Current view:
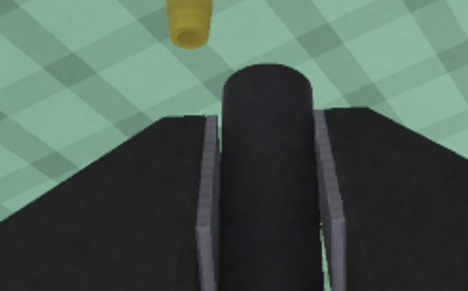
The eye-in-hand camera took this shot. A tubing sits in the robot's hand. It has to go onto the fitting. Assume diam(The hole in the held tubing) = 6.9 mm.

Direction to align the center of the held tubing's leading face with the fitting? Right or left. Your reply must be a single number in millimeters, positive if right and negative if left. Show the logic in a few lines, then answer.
Leading end at [267, 91], fitting at [189, 38]
Gap along the axis ≈ 5.4 mm
Pushed straight on, it lands at [265, 58]
Its miss has a component of 75.9 px right
Scale that way ≈ 7.4 px/mm
Offset = 75.9 / 7.4 = 10.3 mm
Answer: -10.3
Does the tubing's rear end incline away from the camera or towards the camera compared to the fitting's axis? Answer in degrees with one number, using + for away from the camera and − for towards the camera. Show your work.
If it were straight, the tubing would be seen about 58° from end-on
It's seen about 50° from end-on
Its rear end leans 58 - 50 = 8° towards the camera, so its leading end points away from the camera
Answer: -8
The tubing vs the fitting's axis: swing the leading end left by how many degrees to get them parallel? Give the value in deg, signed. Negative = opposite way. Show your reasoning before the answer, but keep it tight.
Leading end at [267, 91]
20 mm back along its center line: [269, 218]
If it were straight, that would be at [274, 229]
The difference has a component of 5.5 px left
At about 8.21 px/mm, that's 5.5 / 8.21 = 0.7 mm
Its rear end leans asin(0.7 / 20) = 2° that way, so its leading end points right
Answer: +2
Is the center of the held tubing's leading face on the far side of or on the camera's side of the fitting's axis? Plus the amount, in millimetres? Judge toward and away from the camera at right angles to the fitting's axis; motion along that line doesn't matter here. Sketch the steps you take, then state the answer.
Leading end at [267, 91], fitting at [189, 38]
Gap along the axis ≈ 5.4 mm
Pushed straight on, it lands at [265, 58]
Its miss has a component of 21.6 px away from the camera
Scale that way ≈ 4.19 px/mm
Offset = 21.6 / 4.19 = 5.2 mm
Answer: 5.2 mm to the far side
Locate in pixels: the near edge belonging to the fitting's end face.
[188, 26]
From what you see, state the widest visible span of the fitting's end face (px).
38
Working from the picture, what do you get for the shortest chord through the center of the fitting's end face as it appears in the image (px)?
22
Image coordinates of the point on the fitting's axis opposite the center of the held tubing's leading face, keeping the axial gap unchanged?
[189, 72]
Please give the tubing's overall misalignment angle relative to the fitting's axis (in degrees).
9
